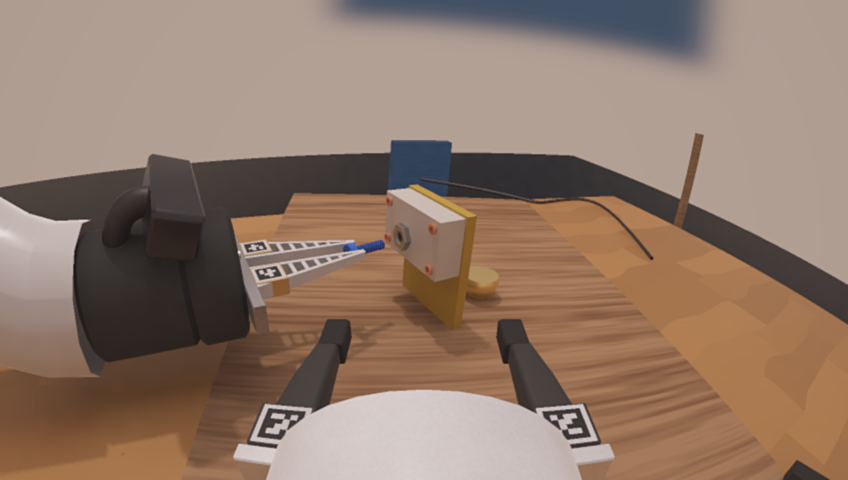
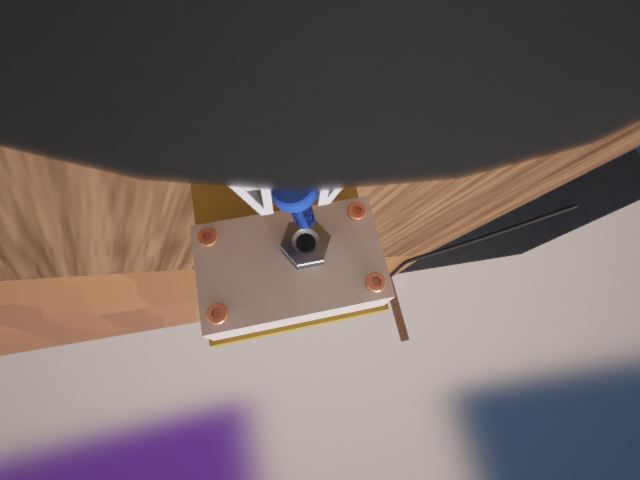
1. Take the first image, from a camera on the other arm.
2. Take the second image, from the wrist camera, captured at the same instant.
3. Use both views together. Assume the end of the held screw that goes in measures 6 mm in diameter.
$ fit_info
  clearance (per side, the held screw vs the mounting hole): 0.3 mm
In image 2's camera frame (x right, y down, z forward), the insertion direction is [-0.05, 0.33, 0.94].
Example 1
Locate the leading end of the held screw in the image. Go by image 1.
[382, 244]

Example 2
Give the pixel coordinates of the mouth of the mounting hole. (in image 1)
[398, 237]

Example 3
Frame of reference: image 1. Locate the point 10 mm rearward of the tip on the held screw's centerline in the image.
[368, 247]

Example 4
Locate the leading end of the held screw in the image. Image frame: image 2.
[305, 220]

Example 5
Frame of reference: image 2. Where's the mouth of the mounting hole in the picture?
[305, 241]

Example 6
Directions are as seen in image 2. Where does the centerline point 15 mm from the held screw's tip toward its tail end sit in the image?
[297, 200]

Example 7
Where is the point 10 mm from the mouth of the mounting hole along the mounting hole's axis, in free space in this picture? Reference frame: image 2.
[306, 230]

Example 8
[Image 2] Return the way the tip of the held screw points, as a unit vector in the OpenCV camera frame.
[0.10, 0.29, 0.95]

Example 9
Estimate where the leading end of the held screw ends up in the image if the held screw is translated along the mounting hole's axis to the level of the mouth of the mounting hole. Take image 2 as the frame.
[304, 233]

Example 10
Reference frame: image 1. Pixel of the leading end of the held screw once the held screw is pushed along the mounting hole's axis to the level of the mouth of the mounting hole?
[398, 241]

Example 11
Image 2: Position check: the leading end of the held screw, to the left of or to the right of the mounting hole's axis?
Left

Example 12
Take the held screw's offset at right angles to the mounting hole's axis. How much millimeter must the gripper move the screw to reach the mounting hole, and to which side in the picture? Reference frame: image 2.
0.7 mm to the right

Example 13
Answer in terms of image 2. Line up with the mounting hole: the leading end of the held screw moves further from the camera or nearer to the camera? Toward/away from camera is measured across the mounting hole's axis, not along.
Nearer

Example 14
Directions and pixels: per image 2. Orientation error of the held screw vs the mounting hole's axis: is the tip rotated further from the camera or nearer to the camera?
Further

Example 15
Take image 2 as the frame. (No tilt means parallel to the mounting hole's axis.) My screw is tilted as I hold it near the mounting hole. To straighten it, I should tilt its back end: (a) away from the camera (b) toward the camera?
a

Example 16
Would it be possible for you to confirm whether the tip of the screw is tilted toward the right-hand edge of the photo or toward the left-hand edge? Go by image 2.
It is tilted toward the right-hand edge.

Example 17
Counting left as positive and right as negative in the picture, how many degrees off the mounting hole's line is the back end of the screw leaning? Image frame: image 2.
8.7°

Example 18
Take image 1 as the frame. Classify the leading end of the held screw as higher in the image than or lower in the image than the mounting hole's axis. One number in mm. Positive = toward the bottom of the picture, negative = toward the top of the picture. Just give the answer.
2.5

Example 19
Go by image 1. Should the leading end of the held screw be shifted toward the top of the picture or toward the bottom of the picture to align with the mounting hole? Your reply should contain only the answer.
Up

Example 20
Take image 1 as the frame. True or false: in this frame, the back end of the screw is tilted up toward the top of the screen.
False
